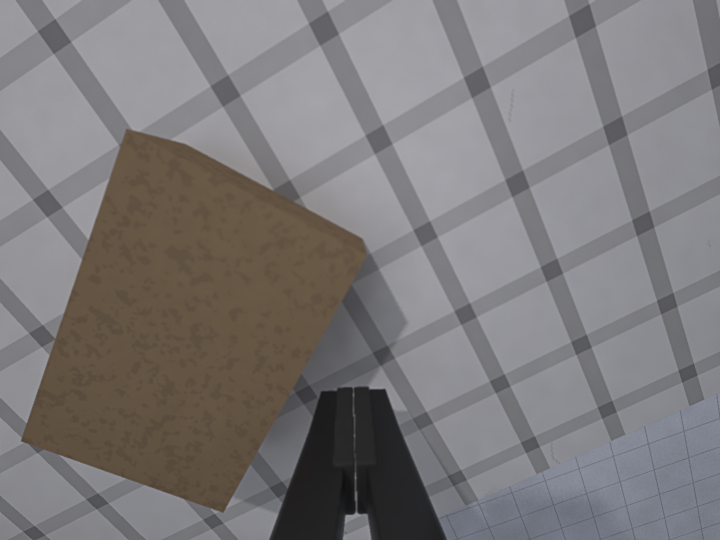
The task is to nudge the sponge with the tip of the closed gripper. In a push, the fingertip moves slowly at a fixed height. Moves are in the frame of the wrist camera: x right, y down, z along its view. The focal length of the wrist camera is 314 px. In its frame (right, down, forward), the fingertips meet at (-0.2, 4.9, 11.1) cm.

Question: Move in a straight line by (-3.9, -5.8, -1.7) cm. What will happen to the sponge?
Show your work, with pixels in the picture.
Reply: The push goes from (353, 407) to (223, 239).
In the picture, it goes mostly up.
The center of mass is at (204, 332). Projected to the push's height, it's at (196, 340).
The push's line passes right of the center of mass.
Pushing up, right of the center of mass, turns it counterclockwise.
Answer: It slides, and turns counterclockwise by about 40° (seen from above).
